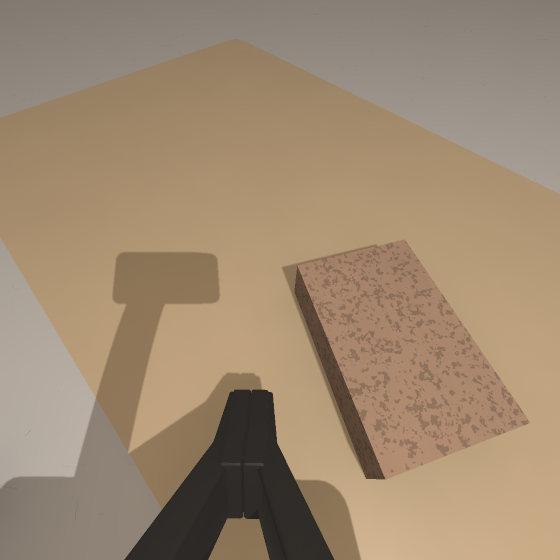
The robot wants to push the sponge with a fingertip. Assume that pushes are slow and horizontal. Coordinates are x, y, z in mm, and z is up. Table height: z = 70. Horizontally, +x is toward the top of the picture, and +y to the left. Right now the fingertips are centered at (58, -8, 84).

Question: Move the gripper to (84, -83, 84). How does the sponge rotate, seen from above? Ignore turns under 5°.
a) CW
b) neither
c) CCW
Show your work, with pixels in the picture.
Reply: The push goes from (251, 413) to (411, 354).
In the picture, it goes mostly right.
The center of mass is at (387, 343).
The push's line passes below the center of mass.
Pushing right, below the center of mass, turns it counterclockwise.
Answer: c

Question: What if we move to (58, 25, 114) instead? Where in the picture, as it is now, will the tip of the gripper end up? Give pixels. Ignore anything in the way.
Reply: (151, 398)

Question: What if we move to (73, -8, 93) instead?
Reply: (252, 370)

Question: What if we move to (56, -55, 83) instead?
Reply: (362, 418)

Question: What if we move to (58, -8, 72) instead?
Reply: (253, 417)

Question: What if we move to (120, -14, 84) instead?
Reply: (269, 289)

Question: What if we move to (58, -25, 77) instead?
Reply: (290, 416)
